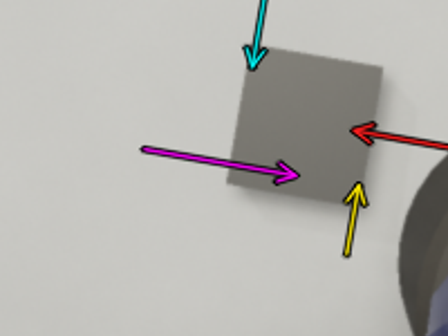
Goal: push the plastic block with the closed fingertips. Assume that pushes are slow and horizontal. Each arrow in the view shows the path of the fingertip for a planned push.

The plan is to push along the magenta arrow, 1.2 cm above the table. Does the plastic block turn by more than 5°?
Yes
